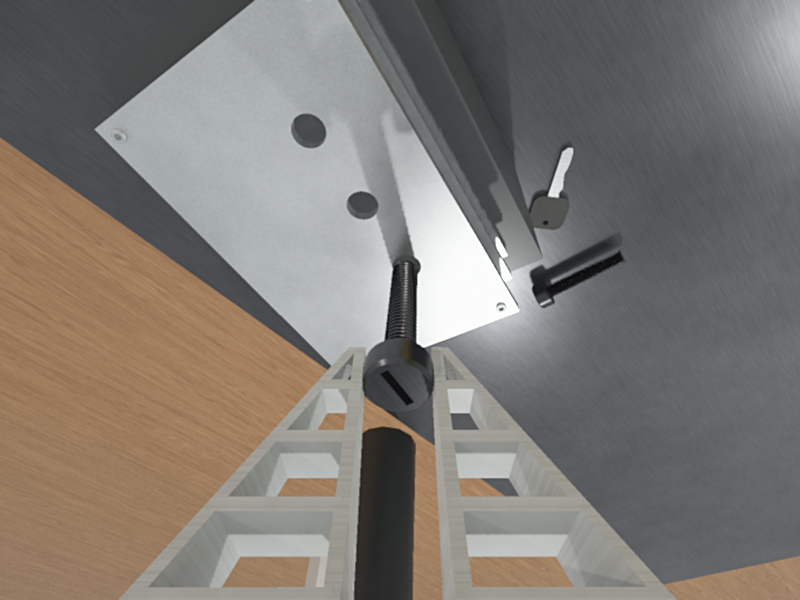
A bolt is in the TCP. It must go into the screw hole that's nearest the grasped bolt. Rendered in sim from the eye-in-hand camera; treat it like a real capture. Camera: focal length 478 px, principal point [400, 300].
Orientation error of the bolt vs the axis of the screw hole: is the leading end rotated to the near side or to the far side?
Far side

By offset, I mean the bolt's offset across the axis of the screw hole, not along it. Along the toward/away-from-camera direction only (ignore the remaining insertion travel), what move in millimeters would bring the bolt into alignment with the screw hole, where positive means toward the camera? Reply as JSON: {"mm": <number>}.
{"mm": 1}

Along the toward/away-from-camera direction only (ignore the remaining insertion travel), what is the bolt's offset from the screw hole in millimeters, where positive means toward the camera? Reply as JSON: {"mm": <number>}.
{"mm": -1}

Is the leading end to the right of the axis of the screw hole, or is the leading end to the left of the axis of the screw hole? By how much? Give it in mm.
1 mm left
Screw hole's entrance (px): [406, 266]
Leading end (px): [405, 271]
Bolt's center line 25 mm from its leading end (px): [402, 307]
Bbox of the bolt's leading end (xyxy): [392, 260, 417, 282]
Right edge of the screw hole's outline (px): [421, 267]
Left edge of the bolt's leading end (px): [392, 270]
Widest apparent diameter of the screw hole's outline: 29 px
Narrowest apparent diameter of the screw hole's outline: 23 px
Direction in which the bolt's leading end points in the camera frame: [0.04, -0.53, 0.85]
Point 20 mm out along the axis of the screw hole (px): [404, 301]
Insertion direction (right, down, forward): [0.05, -0.65, 0.76]
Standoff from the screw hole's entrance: 2 mm
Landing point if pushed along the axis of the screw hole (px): [405, 268]
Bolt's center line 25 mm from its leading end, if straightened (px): [402, 316]
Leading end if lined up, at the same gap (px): [406, 269]
